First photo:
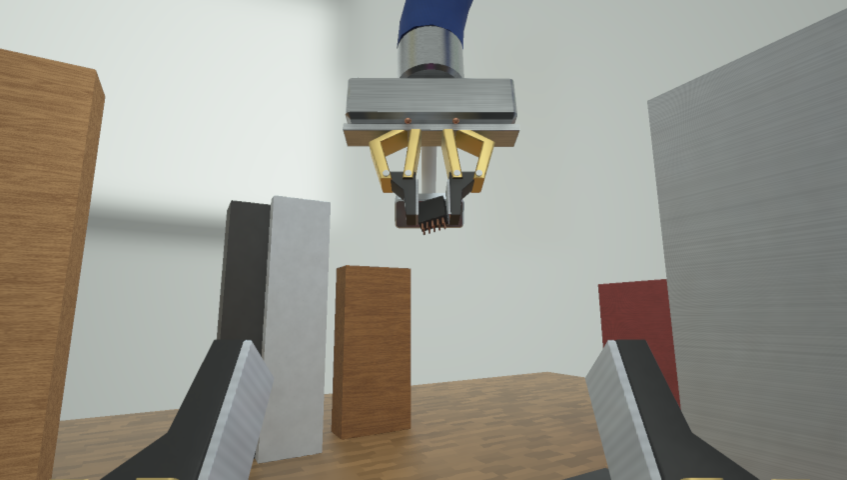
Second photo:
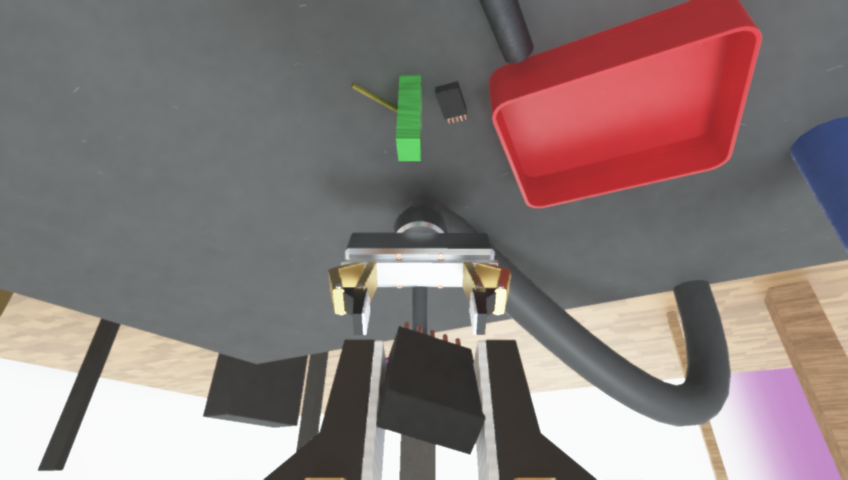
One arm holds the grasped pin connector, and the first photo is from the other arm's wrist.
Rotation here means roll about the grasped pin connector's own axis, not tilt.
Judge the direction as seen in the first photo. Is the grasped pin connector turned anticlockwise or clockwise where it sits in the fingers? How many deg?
18.9 deg anticlockwise
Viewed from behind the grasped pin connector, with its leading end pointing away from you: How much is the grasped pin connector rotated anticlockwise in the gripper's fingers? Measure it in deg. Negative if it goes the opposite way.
-18.9
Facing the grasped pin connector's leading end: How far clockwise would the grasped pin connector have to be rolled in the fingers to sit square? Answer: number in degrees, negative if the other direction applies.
18.9
